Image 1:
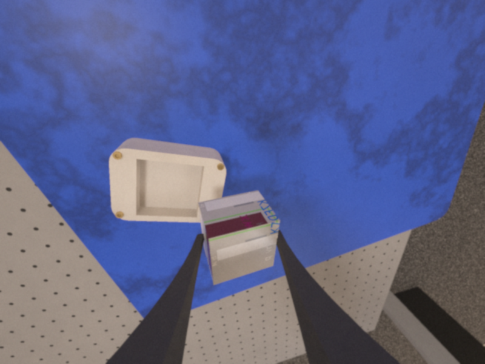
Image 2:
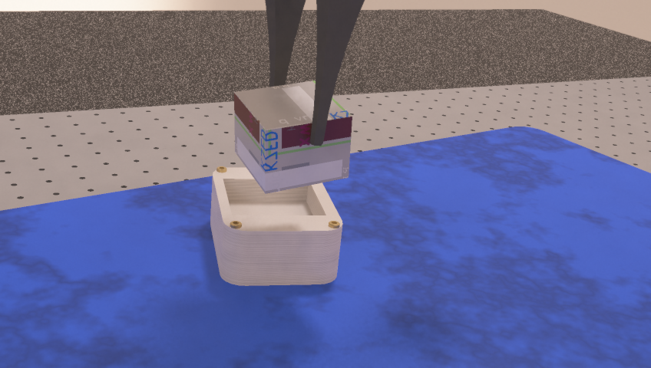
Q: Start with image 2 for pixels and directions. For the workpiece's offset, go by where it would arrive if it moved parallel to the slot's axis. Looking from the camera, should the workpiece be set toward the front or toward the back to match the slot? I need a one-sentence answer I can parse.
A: It should be set toward the back.
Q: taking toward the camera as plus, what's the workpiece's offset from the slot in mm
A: +41.4 mm
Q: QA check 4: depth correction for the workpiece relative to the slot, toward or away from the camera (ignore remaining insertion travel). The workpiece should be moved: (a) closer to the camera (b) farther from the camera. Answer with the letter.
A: b
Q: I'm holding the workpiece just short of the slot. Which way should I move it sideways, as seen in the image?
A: Left.
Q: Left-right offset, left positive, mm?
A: -7.4 mm
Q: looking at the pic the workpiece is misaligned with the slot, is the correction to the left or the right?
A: to the left
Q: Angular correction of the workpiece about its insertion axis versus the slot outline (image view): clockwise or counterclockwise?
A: clockwise
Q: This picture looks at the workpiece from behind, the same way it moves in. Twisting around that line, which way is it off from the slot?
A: Counterclockwise.
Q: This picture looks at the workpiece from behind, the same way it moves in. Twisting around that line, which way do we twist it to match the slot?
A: Clockwise.
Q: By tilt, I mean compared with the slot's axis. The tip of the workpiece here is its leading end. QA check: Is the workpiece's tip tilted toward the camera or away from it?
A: The tip is tilted 9° away from the camera.
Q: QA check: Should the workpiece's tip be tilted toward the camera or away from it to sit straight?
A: The tip should be tilted 9° toward the camera.
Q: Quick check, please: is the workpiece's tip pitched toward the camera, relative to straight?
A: No
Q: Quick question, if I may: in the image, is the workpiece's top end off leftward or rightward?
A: It is off 3° leftward.
